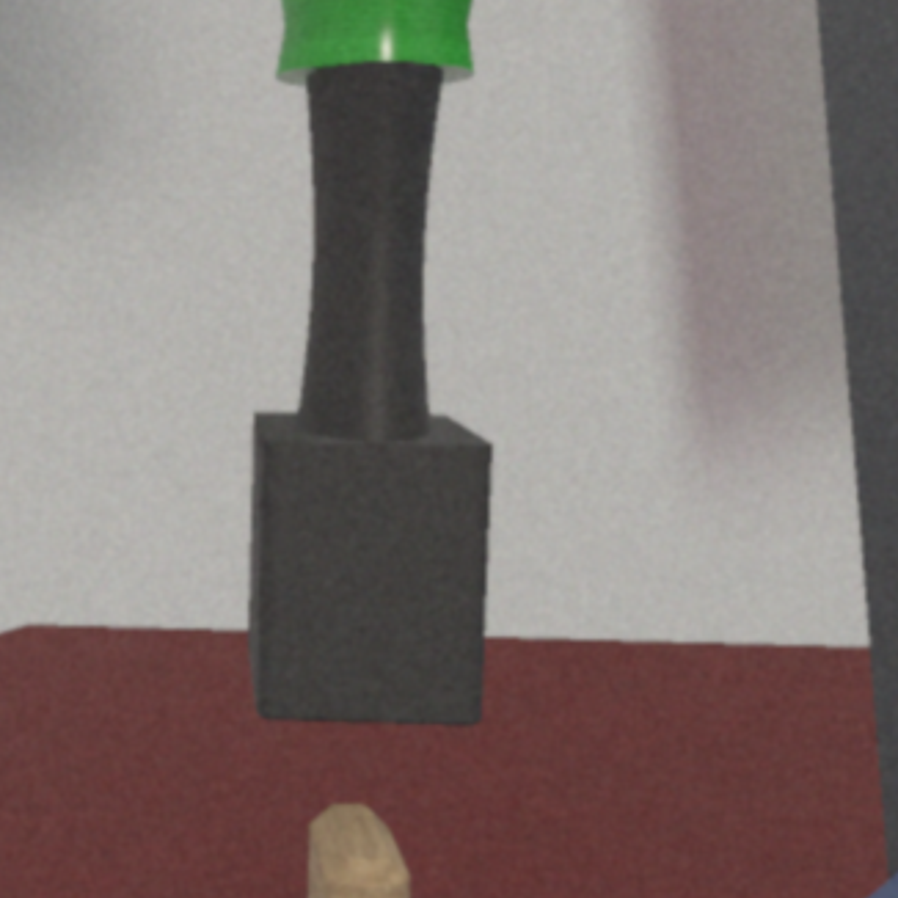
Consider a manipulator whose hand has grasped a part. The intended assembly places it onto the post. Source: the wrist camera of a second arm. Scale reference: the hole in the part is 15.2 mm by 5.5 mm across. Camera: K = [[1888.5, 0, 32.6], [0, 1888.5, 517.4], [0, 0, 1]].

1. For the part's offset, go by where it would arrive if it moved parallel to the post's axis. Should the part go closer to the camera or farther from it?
Closer
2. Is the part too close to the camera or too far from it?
Too far
